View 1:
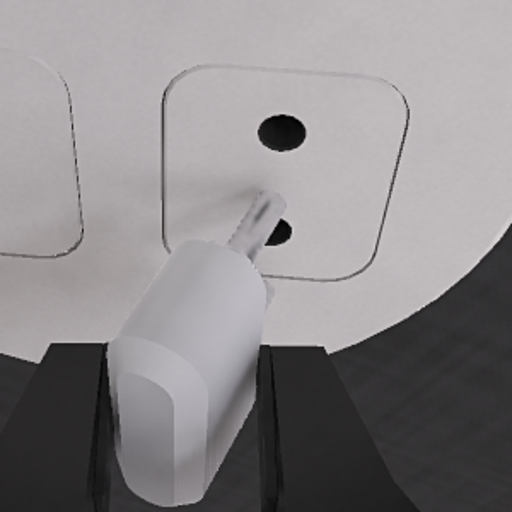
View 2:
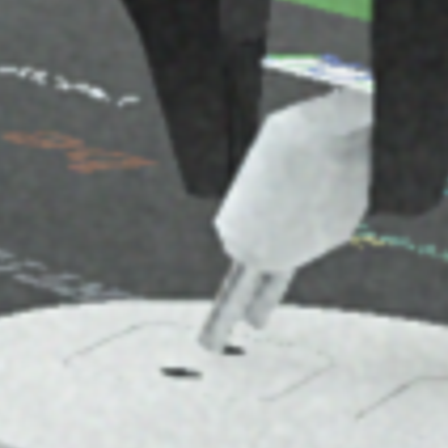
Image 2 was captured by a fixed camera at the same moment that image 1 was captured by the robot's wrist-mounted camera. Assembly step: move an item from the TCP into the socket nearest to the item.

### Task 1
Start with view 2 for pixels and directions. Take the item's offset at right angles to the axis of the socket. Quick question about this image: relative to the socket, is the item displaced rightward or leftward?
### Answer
It's displaced rightward.
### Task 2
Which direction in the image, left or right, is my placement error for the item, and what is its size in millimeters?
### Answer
Right, 3.4 mm
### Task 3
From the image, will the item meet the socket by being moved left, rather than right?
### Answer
Yes
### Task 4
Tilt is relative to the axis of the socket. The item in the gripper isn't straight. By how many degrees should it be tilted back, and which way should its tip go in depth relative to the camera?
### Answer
7°, tip toward the camera
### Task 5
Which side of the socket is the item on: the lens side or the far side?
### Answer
the far side
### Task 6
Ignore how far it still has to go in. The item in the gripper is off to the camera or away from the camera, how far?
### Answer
Away from the camera, 9.8 mm.
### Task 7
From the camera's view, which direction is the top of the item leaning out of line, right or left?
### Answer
Right
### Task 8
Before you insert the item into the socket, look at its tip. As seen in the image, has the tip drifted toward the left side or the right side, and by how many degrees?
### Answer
The left side, 20 degrees
